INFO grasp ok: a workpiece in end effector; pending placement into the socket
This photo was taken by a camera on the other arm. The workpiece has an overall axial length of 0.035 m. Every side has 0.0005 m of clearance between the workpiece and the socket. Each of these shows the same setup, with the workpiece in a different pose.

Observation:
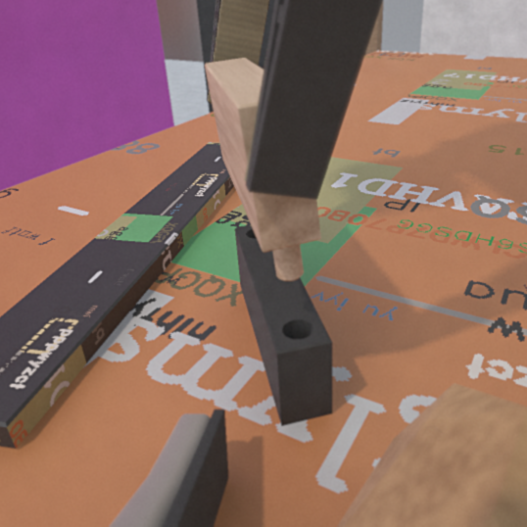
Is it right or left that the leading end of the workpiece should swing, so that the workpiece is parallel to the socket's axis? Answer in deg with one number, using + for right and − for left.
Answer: -5.0
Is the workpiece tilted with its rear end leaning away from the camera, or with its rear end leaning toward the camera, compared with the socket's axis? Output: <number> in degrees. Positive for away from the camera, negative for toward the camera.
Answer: 1.2
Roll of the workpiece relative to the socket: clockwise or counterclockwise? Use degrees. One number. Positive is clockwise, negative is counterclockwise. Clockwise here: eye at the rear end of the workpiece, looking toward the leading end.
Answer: 0.0

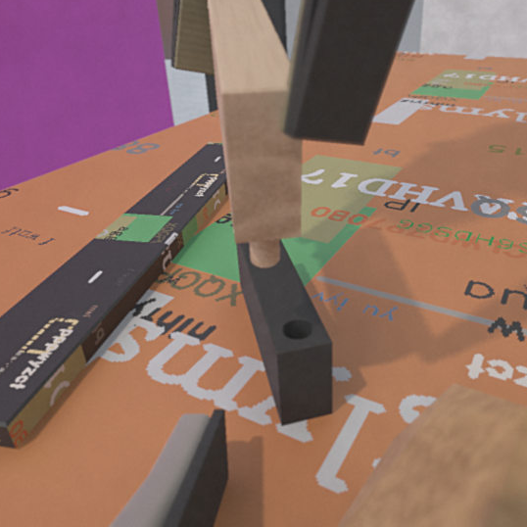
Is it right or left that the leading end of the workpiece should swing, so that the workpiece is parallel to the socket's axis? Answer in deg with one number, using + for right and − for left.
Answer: 1.2
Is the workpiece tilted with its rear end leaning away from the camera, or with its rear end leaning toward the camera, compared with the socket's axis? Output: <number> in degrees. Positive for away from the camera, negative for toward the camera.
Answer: -10.8
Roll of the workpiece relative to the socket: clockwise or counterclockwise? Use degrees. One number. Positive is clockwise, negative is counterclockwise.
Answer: 4.7

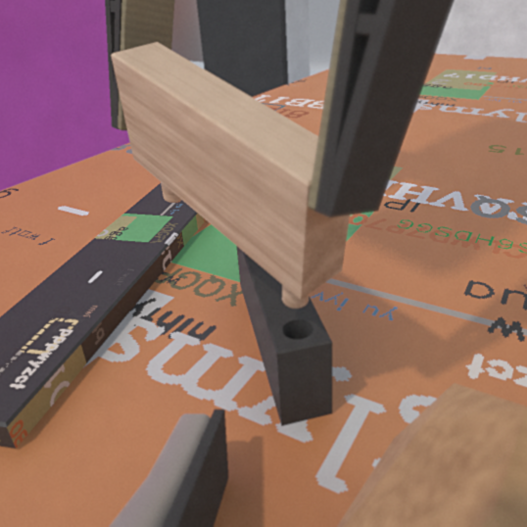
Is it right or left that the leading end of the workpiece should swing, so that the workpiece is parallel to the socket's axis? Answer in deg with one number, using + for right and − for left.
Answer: 2.1
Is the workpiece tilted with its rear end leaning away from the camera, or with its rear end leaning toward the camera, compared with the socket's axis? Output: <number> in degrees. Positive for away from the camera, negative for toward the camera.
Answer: -14.8
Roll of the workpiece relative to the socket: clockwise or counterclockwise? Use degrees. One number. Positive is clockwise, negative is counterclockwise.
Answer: -28.3

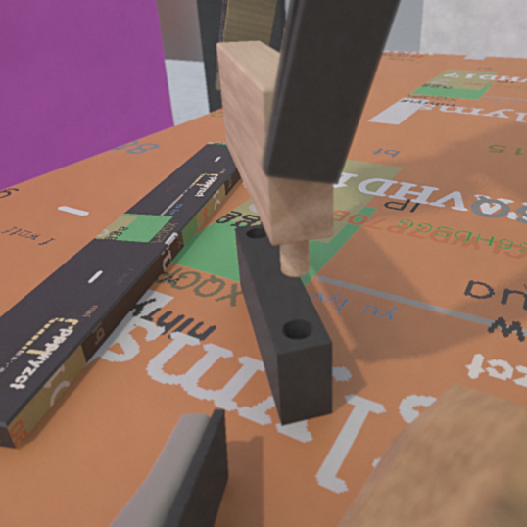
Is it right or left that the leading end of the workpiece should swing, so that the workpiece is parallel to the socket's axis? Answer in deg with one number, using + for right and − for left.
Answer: 0.0
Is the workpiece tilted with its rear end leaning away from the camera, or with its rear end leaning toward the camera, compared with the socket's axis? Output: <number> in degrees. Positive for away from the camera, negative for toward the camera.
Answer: 0.0
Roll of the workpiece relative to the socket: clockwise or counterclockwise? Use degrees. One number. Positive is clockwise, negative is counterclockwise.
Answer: 0.0

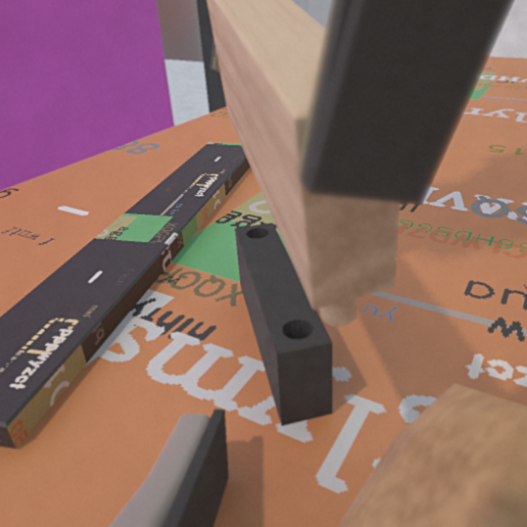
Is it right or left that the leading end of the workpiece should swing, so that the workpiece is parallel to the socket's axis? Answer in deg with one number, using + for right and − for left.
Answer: -3.8
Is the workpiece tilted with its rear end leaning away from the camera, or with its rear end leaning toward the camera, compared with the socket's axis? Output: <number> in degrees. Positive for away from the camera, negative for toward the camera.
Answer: -11.2
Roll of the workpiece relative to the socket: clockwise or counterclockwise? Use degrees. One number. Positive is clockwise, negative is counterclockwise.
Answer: -1.1

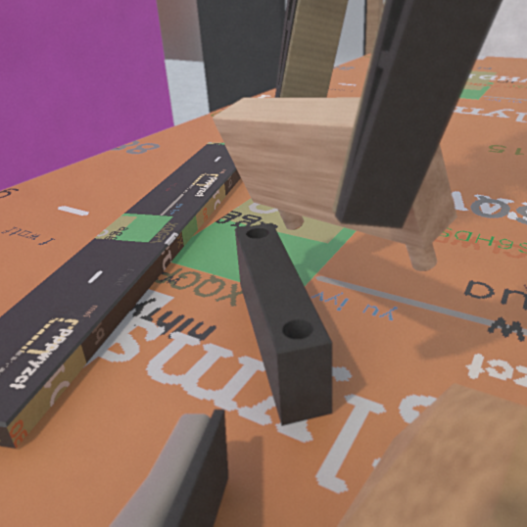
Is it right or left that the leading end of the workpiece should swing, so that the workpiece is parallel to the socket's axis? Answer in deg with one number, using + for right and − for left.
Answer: -18.9
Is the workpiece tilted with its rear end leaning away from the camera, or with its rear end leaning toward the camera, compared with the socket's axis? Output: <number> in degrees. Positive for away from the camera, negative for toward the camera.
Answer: -5.0
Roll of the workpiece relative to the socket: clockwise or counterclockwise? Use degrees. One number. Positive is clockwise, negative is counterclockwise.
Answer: -26.1

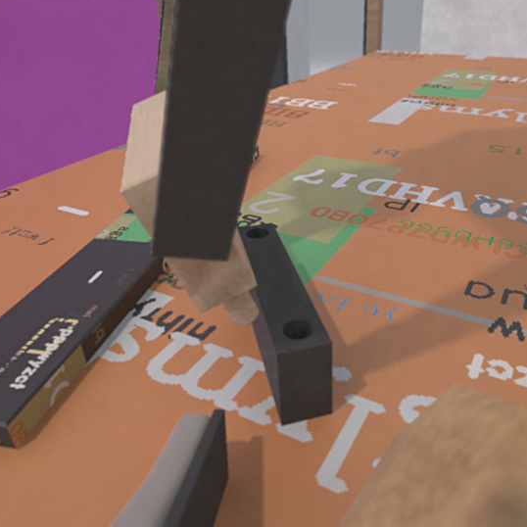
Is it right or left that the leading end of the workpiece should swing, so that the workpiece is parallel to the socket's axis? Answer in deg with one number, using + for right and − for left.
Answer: -20.1
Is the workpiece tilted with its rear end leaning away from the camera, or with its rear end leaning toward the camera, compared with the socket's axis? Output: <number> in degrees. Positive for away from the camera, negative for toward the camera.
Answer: -2.2
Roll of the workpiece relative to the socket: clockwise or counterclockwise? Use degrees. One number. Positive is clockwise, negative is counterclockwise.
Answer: 0.0

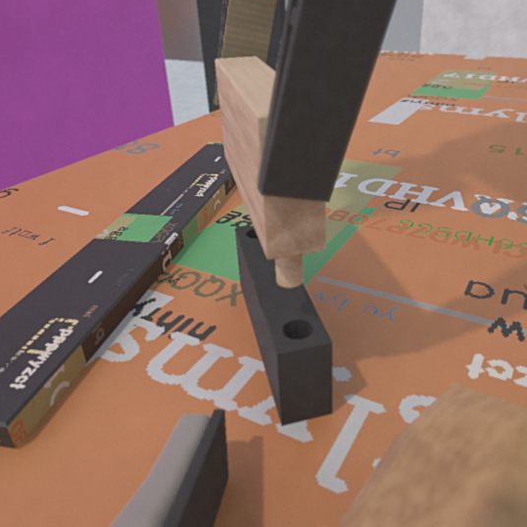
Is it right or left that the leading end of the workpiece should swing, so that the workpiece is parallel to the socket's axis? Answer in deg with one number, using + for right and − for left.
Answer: 0.0
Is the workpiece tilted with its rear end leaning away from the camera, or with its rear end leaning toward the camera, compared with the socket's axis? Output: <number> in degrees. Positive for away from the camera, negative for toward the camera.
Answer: -0.4
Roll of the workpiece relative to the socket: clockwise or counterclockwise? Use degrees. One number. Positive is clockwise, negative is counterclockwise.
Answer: 0.0
